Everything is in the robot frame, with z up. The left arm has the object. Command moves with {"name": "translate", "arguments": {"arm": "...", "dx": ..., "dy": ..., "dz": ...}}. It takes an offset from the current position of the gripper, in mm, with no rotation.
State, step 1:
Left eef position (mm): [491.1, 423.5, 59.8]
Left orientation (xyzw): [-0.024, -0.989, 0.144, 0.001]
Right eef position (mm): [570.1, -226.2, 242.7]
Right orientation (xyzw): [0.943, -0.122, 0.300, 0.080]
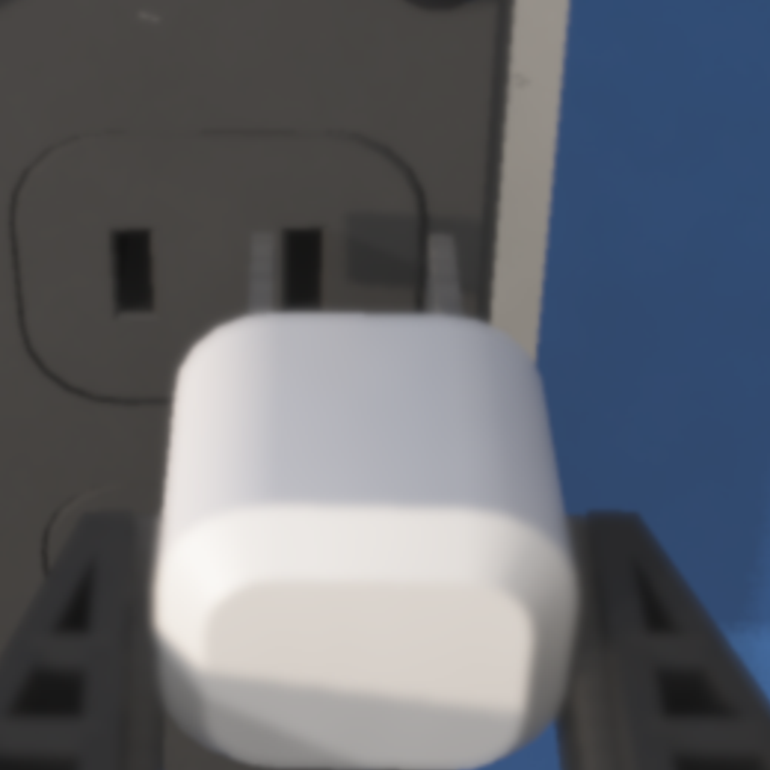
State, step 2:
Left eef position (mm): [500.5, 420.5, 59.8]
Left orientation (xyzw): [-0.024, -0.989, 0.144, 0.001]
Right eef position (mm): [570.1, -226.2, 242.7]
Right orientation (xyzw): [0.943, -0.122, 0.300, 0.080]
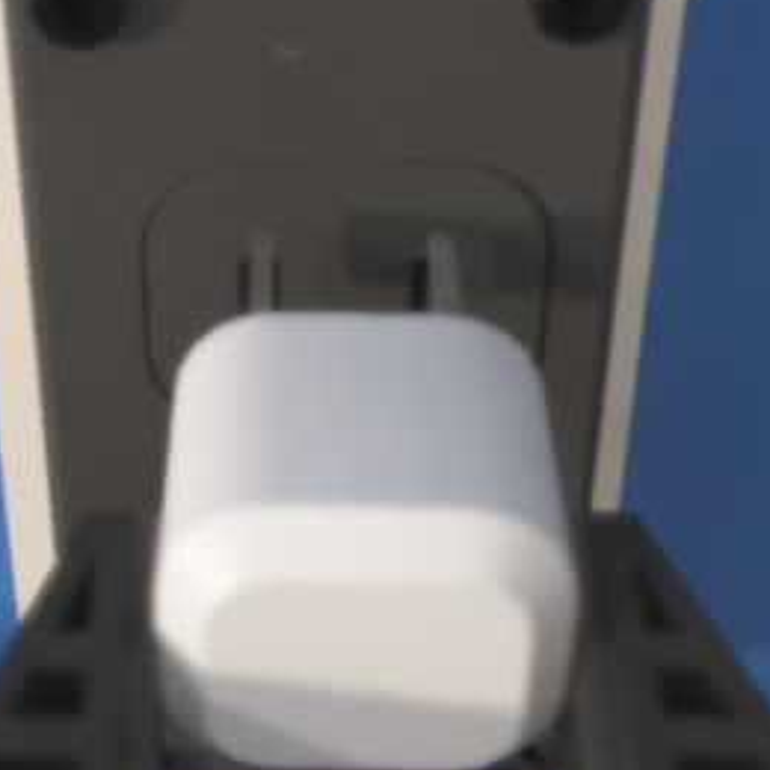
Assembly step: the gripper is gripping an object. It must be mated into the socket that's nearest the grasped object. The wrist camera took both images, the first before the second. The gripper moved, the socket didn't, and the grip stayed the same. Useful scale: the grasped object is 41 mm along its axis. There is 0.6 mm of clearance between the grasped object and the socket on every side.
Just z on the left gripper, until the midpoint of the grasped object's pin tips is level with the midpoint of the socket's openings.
{"name": "translate", "arguments": {"arm": "left", "dx": 0.0, "dy": 0.0, "dz": -3.5}}
